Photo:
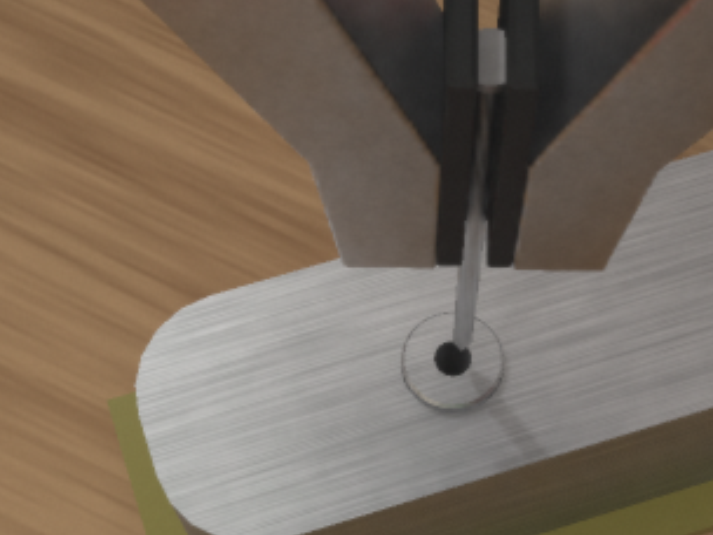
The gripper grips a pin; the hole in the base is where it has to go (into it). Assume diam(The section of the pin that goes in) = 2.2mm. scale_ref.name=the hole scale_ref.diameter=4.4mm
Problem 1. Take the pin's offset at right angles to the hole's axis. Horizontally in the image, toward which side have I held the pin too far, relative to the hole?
The right.
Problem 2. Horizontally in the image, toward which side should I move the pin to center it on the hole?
The left.
